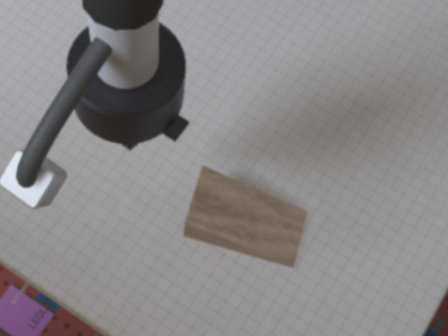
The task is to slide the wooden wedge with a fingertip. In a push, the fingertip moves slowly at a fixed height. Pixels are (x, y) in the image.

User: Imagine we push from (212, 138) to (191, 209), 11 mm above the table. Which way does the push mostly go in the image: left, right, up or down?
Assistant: down

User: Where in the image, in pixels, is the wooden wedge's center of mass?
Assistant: (231, 214)

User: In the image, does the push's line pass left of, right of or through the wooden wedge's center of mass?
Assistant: Left of it

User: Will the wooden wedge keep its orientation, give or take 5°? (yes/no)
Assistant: no
